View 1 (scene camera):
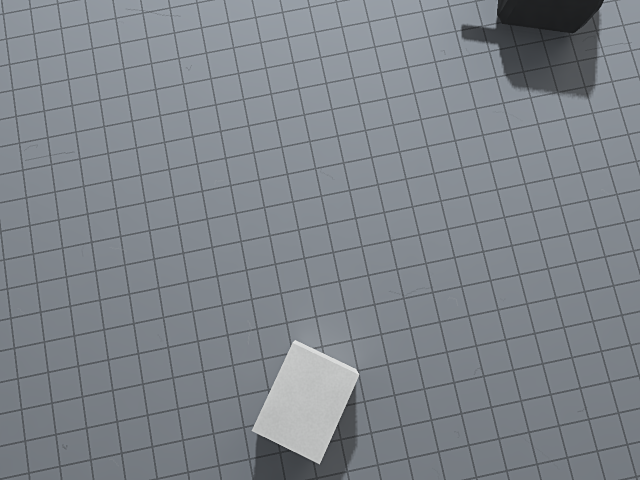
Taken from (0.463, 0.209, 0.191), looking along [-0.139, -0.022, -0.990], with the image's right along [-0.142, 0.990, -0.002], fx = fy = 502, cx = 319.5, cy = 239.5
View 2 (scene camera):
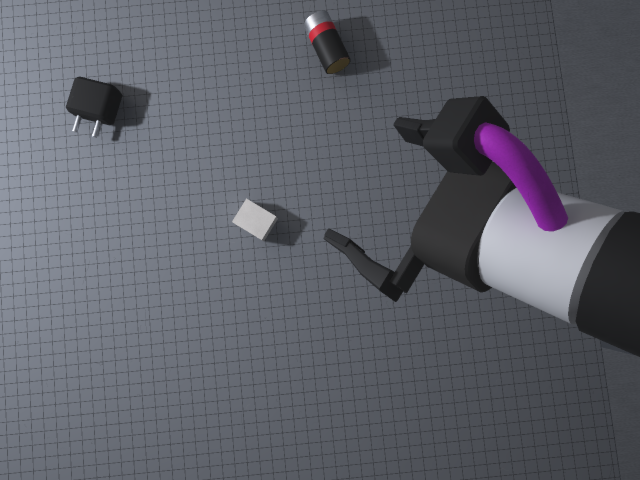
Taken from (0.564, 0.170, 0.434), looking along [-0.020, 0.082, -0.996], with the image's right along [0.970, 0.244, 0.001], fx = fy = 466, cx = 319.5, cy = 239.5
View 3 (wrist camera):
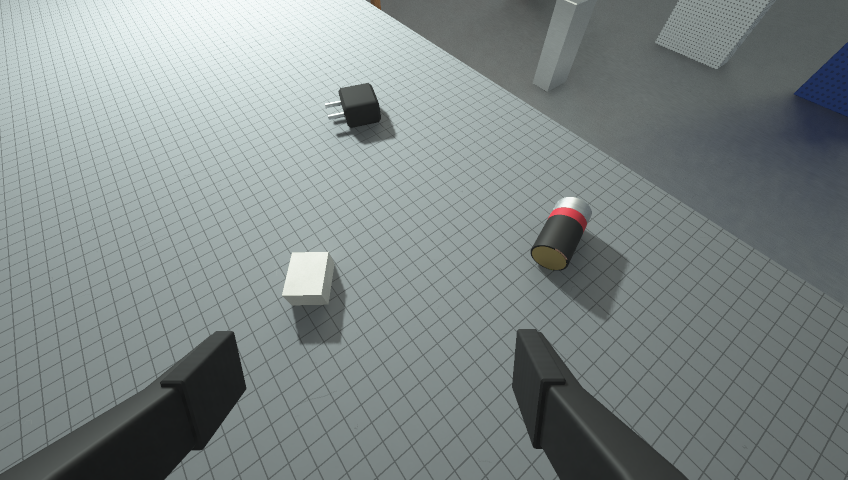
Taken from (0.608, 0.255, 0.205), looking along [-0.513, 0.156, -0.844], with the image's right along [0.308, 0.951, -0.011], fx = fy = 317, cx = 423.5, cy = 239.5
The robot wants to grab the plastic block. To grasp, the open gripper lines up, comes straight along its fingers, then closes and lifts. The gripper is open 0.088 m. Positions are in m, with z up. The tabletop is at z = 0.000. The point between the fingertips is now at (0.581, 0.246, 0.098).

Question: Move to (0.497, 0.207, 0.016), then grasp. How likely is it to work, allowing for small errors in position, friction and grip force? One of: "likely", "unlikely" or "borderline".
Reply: likely

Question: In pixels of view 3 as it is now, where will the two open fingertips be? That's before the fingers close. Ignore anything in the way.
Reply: (239, 279) and (373, 278)

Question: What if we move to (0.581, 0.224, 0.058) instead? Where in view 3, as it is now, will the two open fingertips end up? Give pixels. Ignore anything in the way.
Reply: (232, 398) and (443, 397)

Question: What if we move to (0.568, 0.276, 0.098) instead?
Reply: (327, 295) and (572, 293)

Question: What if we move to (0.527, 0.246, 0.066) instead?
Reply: (271, 265) and (449, 263)

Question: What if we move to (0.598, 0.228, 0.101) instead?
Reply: (166, 439) and (484, 438)
